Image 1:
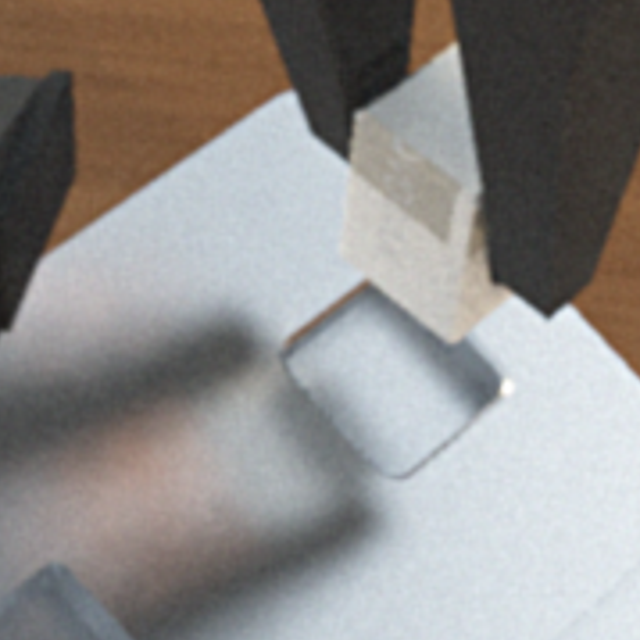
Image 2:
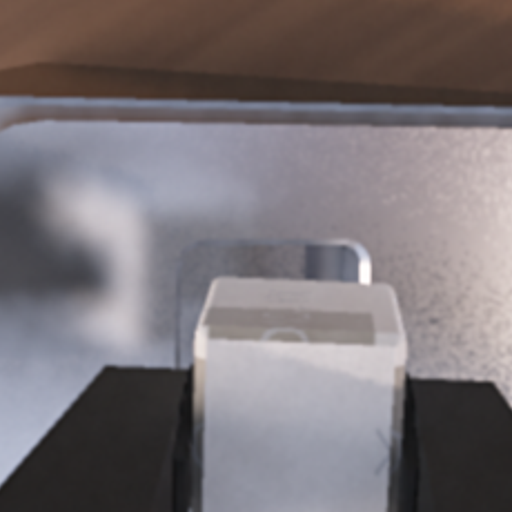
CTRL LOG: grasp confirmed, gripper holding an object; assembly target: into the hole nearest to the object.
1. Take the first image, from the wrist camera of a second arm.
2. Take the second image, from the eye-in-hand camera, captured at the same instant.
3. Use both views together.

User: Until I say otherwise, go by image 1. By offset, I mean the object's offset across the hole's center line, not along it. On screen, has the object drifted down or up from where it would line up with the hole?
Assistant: Up
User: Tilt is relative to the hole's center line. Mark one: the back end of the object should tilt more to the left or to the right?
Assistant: right
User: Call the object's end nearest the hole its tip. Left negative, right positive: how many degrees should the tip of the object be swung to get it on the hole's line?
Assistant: -11°
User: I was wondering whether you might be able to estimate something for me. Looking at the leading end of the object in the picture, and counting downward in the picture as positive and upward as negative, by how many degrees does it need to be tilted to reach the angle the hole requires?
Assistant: -12°
